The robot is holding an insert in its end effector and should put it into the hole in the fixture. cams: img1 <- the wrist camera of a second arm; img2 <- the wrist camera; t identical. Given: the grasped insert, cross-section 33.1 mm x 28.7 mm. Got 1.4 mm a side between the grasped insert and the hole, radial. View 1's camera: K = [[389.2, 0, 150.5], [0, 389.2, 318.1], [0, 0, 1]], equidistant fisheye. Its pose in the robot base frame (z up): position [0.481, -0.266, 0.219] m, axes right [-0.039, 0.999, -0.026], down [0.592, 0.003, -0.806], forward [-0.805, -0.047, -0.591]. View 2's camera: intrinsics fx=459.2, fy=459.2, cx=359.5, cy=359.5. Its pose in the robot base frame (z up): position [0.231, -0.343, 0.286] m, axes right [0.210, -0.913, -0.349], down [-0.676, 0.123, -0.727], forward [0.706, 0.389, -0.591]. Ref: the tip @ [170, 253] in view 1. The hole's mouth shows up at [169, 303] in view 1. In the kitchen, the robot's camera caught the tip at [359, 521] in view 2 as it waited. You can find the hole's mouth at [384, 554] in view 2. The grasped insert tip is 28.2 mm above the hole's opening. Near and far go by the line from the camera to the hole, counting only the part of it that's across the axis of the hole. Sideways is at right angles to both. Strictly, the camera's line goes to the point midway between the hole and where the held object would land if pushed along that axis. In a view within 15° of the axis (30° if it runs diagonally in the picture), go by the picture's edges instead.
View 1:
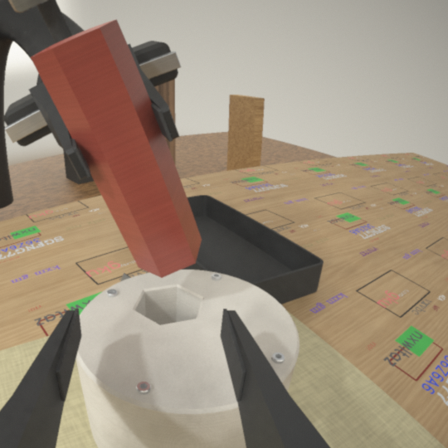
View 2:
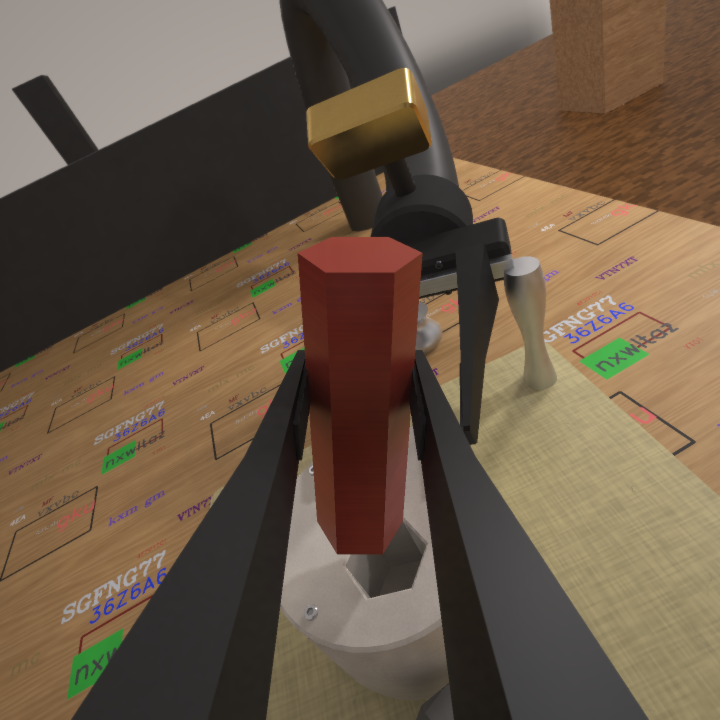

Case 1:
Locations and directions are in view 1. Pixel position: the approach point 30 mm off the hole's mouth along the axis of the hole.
[169, 250]
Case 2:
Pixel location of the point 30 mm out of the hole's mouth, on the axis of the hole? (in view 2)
[359, 517]
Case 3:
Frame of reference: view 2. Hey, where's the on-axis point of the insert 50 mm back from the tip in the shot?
[359, 420]
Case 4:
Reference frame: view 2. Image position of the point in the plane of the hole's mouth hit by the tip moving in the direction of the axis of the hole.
[383, 556]
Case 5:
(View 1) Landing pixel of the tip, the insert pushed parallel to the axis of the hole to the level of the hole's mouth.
[169, 302]
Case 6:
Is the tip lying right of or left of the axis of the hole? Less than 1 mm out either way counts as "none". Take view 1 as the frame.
none
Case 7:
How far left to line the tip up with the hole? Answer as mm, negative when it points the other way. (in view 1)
0
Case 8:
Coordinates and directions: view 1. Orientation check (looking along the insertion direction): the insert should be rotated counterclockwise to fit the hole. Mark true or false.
True
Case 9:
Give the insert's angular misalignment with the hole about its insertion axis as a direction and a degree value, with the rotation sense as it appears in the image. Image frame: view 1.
clockwise 2.4 deg
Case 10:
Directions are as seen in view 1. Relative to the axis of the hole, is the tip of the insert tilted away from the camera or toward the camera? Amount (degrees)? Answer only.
away, 12.5°
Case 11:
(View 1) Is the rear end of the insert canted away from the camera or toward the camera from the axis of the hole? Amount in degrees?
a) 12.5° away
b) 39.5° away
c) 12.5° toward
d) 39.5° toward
c
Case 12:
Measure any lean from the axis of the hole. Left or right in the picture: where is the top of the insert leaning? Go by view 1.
Left
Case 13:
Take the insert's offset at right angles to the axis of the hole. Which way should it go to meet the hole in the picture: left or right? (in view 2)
Right
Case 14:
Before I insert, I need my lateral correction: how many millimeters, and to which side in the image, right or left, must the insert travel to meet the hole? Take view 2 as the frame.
1 mm, right
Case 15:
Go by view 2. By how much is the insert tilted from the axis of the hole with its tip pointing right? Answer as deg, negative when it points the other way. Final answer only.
-21.5
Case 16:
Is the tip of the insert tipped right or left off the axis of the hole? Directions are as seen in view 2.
left
